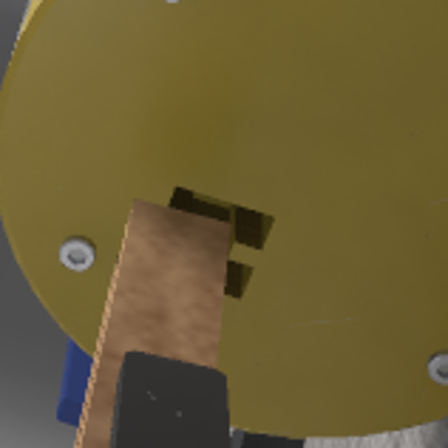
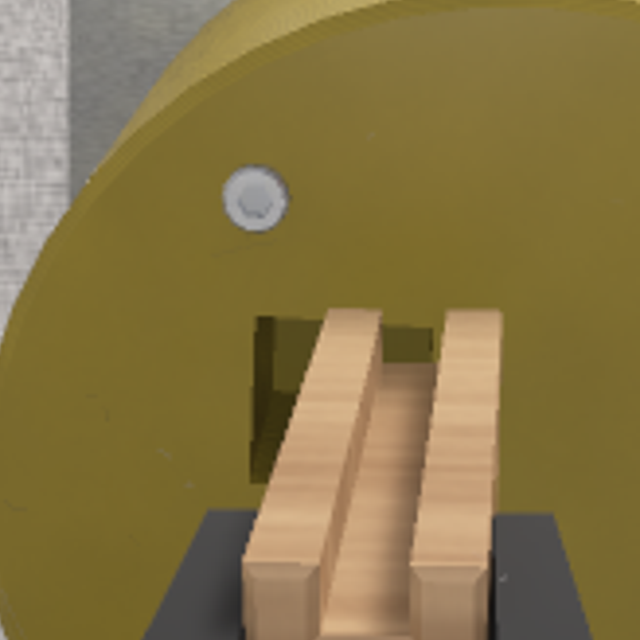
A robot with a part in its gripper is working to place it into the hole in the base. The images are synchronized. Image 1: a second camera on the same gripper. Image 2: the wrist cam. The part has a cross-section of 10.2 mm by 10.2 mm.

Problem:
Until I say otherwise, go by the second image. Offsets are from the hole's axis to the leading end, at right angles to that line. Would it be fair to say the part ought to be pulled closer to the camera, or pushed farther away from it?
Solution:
pushed
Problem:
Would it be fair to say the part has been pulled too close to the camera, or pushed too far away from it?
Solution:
pulled
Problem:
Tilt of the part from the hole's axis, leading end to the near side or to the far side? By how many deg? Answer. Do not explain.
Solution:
1 deg to the far side
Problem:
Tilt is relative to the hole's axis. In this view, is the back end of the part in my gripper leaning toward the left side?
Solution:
Yes
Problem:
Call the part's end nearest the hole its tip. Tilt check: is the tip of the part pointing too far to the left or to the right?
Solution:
right
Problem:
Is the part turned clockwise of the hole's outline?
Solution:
No.
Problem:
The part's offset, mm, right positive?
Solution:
4.6 mm
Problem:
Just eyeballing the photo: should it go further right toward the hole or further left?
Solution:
It should go further left.
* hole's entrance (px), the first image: (209, 243)
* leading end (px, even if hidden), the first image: (171, 248)
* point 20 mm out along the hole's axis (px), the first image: (201, 349)
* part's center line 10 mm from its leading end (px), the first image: (161, 304)
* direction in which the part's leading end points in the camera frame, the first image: [0.12, -0.48, 0.87]
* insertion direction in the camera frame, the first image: [0.09, -0.46, 0.88]
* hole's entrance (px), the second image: (339, 407)
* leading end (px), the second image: (415, 390)
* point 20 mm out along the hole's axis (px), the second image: (321, 521)
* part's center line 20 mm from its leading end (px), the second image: (395, 507)
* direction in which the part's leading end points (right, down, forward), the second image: [0.06, -0.42, 0.90]
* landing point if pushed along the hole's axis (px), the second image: (418, 334)
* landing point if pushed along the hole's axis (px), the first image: (177, 194)
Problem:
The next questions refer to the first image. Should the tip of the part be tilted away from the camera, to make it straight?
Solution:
Yes
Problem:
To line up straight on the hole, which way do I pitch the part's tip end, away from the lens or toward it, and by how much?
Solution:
Away from the lens, 2°
